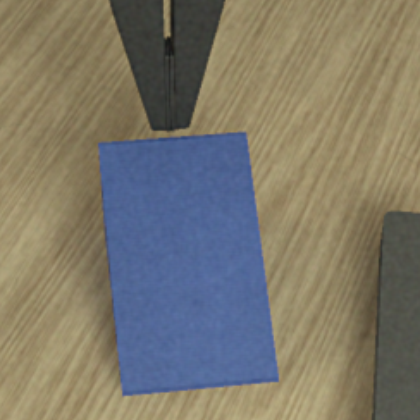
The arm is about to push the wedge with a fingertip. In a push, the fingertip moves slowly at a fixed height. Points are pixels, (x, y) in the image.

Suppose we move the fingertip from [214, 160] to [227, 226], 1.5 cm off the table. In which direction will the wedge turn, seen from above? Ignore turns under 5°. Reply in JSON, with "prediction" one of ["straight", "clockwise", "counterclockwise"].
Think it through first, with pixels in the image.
In the image, it goes mostly down.
The center of mass is at [182, 249].
The push's line passes right of the center of mass.
Pushing down, right of the center of mass, turns it clockwise.
Answer: {"prediction": "clockwise"}
